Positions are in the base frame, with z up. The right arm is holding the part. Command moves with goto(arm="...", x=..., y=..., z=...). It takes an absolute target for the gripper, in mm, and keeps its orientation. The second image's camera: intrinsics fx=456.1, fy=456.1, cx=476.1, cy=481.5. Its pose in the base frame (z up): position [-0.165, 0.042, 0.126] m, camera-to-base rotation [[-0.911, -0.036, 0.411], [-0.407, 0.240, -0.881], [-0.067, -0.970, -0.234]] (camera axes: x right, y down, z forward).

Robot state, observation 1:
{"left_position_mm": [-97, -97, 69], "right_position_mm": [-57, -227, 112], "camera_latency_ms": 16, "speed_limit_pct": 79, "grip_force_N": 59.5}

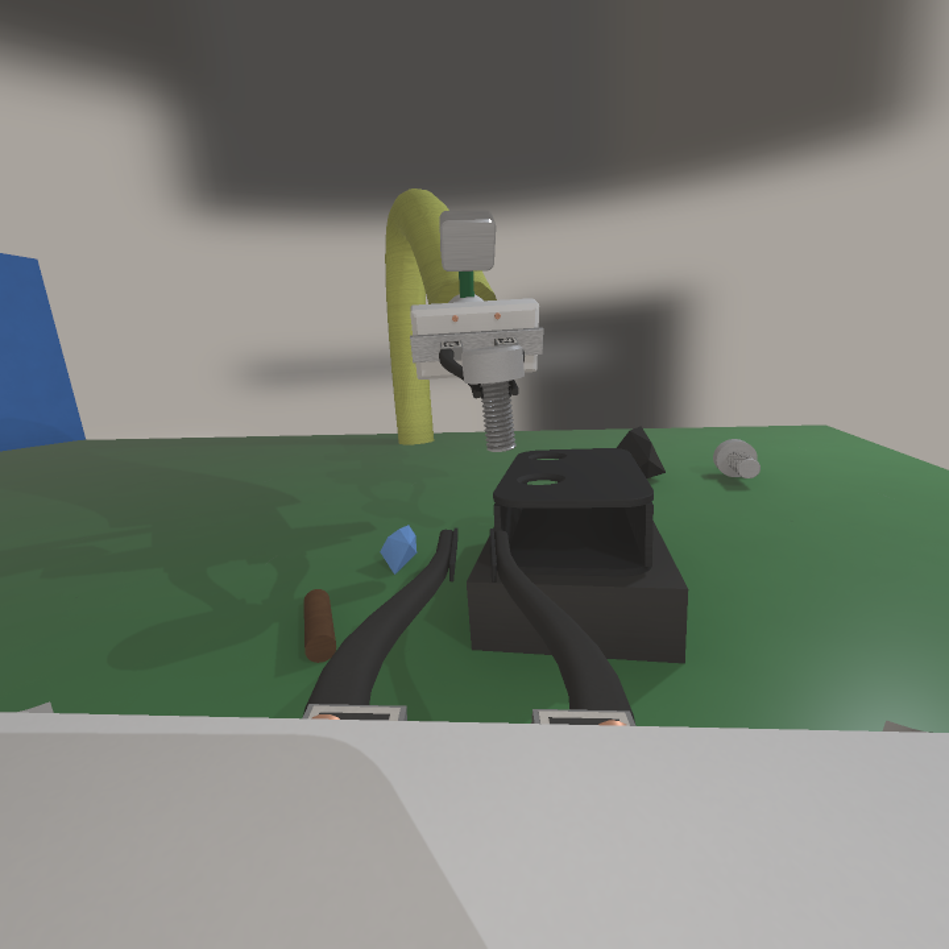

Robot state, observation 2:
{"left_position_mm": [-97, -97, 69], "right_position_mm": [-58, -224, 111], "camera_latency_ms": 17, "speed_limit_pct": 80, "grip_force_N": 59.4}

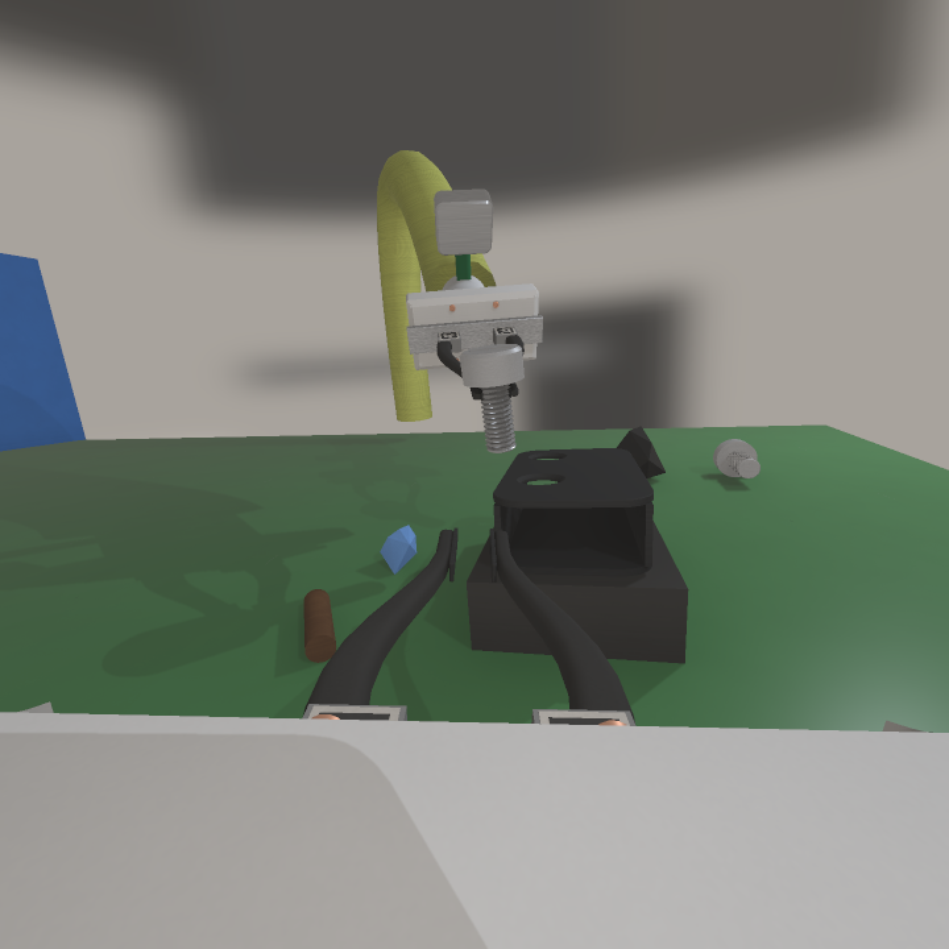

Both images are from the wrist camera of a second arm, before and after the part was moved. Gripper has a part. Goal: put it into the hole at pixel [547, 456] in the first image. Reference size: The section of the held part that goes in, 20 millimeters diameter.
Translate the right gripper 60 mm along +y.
goto(arm="right", x=-58, y=-164, z=111)
